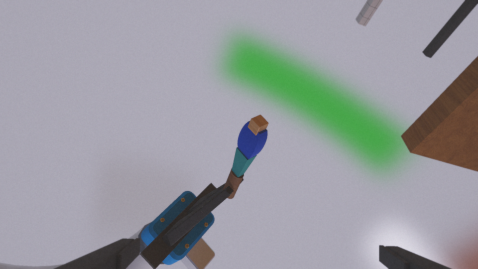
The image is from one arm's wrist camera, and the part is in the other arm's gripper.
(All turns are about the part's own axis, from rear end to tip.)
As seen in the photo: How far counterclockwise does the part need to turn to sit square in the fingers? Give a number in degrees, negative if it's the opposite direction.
15.9
